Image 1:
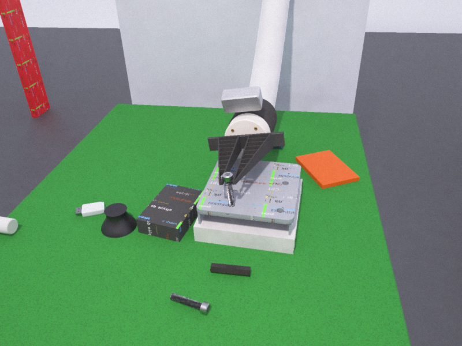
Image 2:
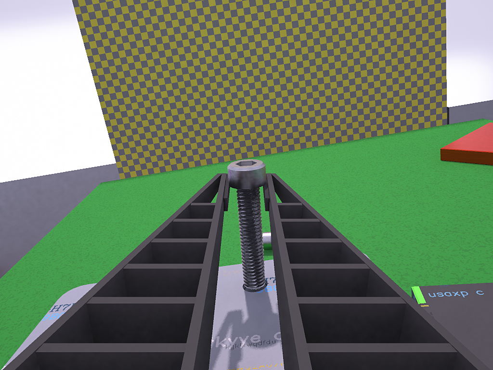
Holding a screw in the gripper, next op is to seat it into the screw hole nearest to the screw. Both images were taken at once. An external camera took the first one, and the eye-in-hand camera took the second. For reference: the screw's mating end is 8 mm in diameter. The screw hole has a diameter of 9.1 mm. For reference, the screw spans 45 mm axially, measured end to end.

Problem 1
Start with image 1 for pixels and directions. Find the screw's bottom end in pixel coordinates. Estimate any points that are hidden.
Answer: (231, 204)
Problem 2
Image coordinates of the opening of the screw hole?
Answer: (231, 204)
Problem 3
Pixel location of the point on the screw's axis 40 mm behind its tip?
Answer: (227, 177)
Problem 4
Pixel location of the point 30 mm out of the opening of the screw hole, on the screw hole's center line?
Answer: (231, 184)
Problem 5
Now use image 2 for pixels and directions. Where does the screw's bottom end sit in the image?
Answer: (254, 283)
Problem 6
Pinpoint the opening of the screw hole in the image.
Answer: (255, 284)
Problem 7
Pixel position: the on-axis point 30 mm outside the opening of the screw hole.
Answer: (241, 207)
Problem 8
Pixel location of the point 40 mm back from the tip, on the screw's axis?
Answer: (247, 176)
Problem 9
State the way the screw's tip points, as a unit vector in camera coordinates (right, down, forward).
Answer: [0.07, 0.95, 0.30]
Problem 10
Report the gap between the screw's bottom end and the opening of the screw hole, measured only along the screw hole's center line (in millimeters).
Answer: 0.5 mm
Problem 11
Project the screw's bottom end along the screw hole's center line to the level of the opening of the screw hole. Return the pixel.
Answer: (254, 285)
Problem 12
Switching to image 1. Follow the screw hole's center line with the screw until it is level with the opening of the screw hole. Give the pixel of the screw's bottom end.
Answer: (231, 204)
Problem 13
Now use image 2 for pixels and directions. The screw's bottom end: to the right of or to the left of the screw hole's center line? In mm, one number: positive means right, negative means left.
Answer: -0.1
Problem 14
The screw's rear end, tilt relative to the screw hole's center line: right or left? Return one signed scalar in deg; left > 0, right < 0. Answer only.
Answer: -5.4
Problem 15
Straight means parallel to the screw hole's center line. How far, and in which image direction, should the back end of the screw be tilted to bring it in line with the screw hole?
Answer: 5.4° to the left
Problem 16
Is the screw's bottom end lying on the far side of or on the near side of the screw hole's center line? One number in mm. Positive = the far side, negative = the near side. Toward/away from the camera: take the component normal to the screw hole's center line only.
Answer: -0.1
